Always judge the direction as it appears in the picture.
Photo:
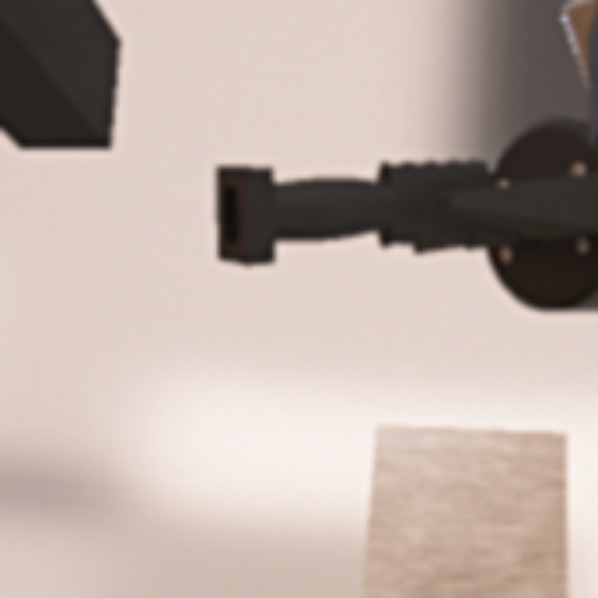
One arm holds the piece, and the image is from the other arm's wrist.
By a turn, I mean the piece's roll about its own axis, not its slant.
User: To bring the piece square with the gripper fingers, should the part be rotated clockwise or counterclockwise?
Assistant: Counterclockwise
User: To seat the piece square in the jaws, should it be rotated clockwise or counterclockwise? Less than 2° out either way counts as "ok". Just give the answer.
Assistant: Counterclockwise
